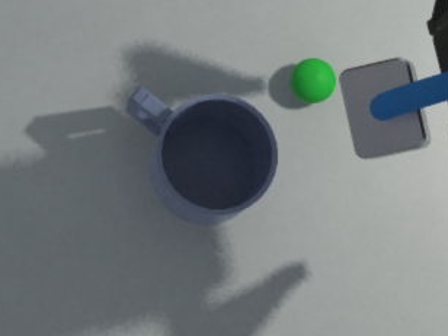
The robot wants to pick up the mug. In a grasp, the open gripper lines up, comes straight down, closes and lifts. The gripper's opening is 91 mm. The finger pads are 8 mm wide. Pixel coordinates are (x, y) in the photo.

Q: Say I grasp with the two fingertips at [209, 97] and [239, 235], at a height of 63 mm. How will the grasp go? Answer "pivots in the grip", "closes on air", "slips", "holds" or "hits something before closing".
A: holds
